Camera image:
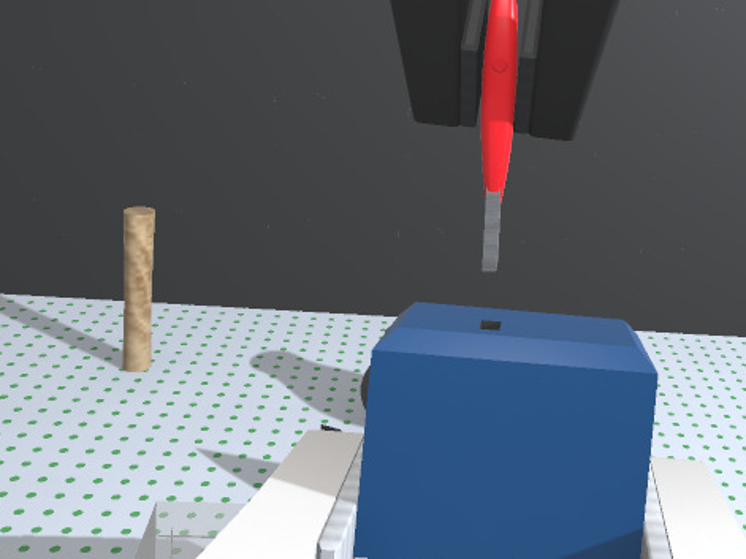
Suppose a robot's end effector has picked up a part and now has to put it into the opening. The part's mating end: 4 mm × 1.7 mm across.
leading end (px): (489, 269)
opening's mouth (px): (490, 325)
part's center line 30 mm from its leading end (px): (503, 22)
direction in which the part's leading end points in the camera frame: [-0.05, 1.00, 0.01]
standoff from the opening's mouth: 3.0 mm
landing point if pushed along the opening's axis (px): (487, 293)

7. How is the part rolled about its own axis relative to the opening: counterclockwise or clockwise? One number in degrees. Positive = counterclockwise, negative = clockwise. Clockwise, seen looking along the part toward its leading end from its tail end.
0

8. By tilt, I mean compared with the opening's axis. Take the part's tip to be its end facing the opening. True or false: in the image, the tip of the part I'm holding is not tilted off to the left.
True

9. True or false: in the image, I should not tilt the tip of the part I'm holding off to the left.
False

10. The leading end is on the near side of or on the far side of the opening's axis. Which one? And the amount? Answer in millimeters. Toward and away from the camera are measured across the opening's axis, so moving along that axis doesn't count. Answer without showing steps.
far side, 18.4 mm

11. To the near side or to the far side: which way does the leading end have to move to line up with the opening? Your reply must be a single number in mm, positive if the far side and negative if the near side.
-18.4

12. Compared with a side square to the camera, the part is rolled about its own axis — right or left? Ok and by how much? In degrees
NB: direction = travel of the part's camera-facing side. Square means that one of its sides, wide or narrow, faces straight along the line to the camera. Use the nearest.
left, 2 degrees
